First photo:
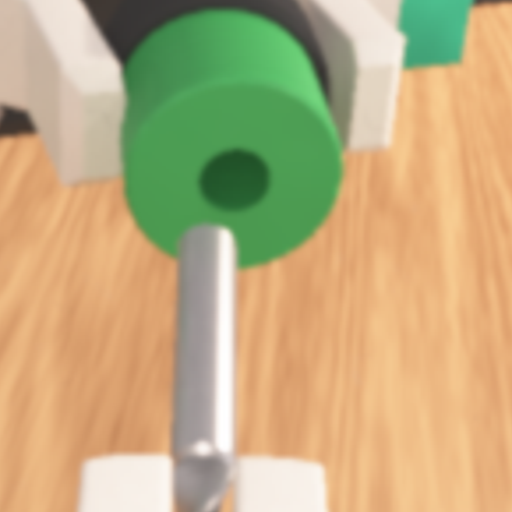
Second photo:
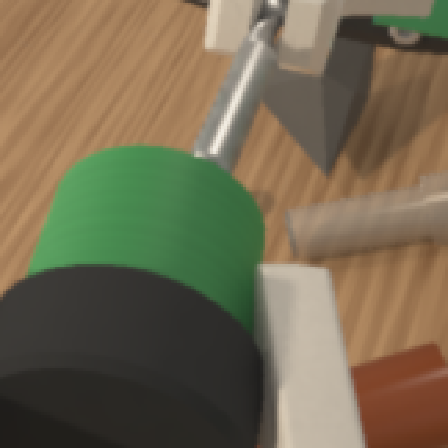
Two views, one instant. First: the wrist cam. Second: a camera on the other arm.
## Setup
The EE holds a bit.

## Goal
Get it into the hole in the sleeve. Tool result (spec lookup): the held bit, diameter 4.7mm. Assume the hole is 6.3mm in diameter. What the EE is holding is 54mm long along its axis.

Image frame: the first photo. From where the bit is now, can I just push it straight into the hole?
No. Swing the bit's back end 8° right and 6° towards the camera, pivoting on its leading end. Move the bit 3.4 mm right. Then slide it straight in.
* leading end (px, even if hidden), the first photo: [206, 243]
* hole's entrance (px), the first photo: [234, 181]
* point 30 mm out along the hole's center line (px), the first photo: [286, 399]
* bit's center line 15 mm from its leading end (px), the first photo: [204, 374]
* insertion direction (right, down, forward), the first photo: [-0.10, -0.57, 0.81]
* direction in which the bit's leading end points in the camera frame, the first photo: [0.01, -0.68, 0.74]
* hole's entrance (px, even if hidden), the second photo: [159, 221]
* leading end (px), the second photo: [206, 175]
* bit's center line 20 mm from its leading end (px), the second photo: [249, 75]
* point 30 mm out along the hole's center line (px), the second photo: [207, 29]
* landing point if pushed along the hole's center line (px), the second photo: [193, 235]
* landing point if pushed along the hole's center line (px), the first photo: [197, 193]
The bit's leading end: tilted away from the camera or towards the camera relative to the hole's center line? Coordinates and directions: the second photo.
towards
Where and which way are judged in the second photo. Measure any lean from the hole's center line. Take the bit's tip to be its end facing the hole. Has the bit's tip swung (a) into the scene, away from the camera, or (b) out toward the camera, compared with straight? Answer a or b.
b
